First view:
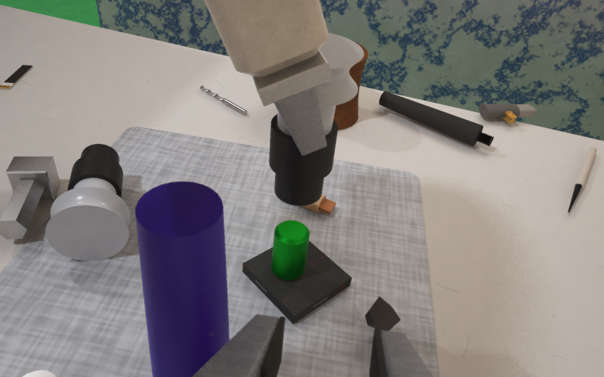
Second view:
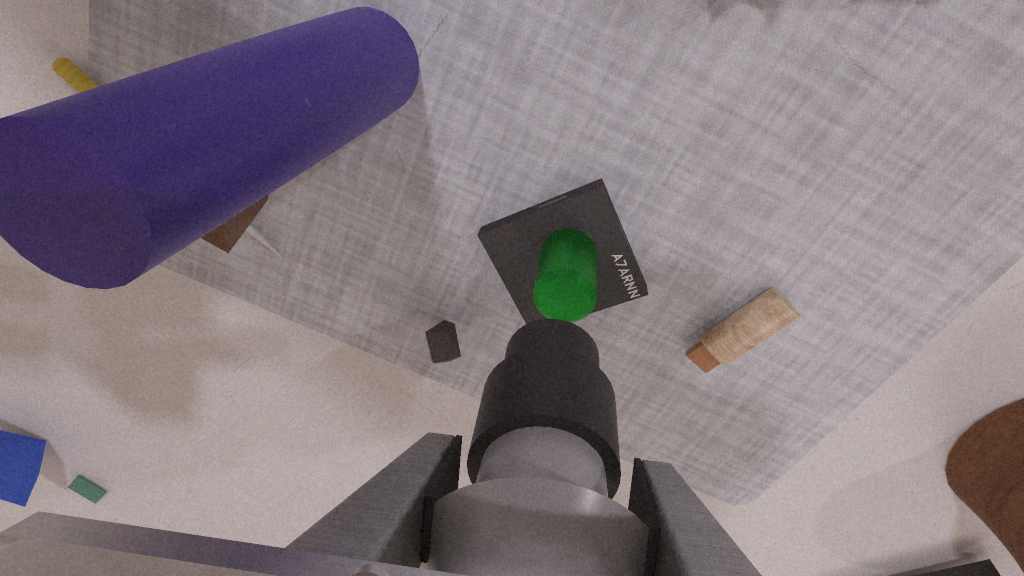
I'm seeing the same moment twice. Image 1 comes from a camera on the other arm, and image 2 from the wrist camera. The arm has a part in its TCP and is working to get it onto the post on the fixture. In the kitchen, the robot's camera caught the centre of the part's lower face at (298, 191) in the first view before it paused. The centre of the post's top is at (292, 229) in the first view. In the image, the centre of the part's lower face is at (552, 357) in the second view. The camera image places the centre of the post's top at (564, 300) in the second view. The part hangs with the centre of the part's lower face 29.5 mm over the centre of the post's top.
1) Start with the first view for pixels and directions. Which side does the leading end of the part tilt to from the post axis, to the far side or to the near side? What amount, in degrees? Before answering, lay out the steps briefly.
Leading end at (298, 191)
20 mm back along its center line: (301, 159)
If it were straight, that would be at (302, 159)
The difference has a component of 0.3 px to the far side
At about 1.14 px/mm, that's 0.3 / 1.14 = 0.3 mm
Its tail end leans asin(0.3 / 20) = 1° that way, so its leading end points to the near side
Answer: 1° to the near side
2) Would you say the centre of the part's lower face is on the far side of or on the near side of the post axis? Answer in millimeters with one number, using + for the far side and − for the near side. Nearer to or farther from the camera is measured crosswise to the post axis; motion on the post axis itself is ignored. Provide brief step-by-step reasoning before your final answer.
The first view: leading end at (298, 191), post at (292, 229)
The second view: leading end at (552, 357), post at (564, 300)
Let g be the gap along the axis, d the offset away from the first view's camera, and s the offset to the right in the first view
s ≈ 0.4 mm
In the first view it looks 20.4 mm out along the axis: 0.73 g + 0.68 d = 20.4
In the second view it looks -1.7 mm across the axis (right is positive): 0.95 d - 0.3 s = -1.7
Solving: g = 29.5 mm, d = -1.7 mm
Answer: -1.7
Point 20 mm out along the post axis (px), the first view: (295, 202)
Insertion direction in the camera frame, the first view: [-0.10, 0.78, 0.61]
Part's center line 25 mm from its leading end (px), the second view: (546, 423)
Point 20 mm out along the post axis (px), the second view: (560, 337)
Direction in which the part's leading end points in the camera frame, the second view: [0.11, -0.49, 0.86]
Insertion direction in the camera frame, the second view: [0.13, -0.51, 0.85]
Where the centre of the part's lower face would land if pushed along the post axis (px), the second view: (558, 299)
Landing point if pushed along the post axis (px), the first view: (292, 231)
